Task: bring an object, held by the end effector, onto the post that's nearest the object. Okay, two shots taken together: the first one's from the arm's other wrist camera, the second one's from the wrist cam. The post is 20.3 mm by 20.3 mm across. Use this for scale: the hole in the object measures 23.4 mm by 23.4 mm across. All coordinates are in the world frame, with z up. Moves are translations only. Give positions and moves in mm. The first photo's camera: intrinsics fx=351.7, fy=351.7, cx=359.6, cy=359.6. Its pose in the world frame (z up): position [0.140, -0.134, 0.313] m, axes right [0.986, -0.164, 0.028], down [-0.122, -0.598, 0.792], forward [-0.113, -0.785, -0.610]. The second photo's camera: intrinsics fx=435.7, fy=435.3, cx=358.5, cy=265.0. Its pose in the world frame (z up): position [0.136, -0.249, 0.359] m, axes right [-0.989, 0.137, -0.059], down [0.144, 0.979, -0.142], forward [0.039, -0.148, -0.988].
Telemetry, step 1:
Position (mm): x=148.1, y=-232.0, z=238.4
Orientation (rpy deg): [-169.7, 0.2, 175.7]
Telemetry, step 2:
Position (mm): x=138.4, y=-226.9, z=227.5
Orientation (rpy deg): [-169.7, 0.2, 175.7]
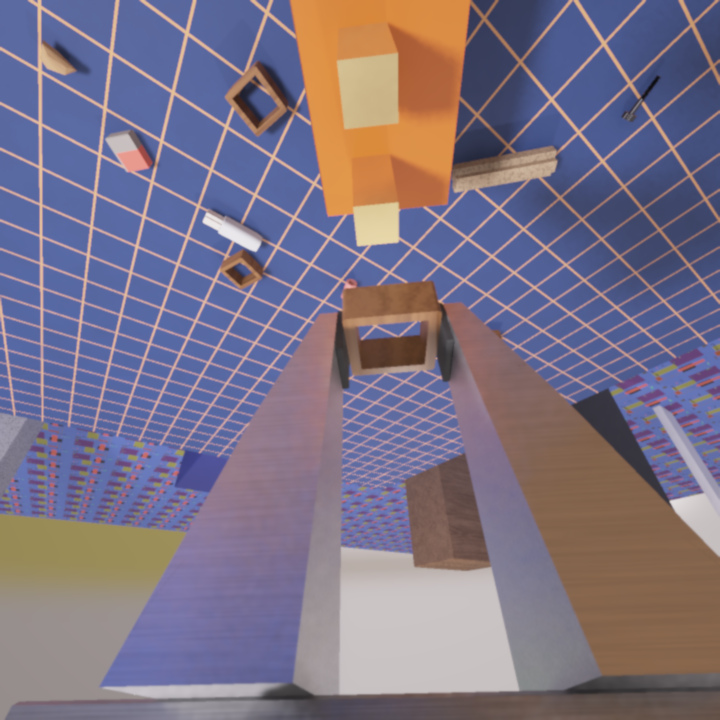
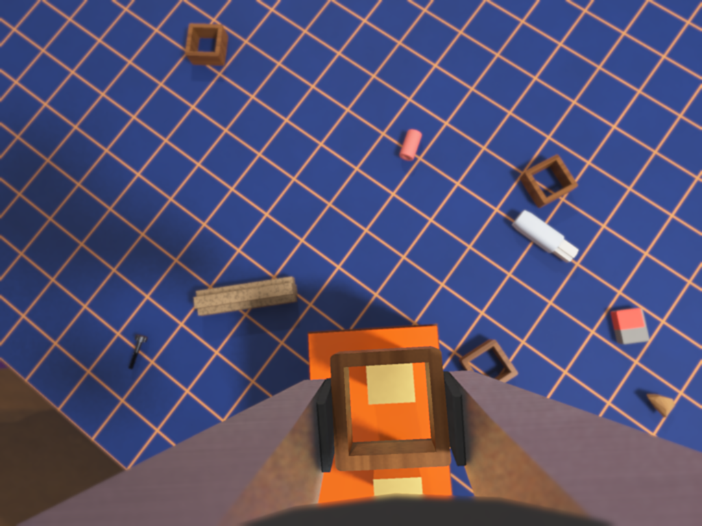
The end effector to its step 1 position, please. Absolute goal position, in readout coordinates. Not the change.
x=148.1, y=-232.0, z=238.4
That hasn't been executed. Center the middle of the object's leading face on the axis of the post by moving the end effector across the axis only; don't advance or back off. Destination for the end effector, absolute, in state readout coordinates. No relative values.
x=137.4, y=-226.2, z=227.5
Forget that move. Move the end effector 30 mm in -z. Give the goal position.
x=138.4, y=-226.9, z=197.5
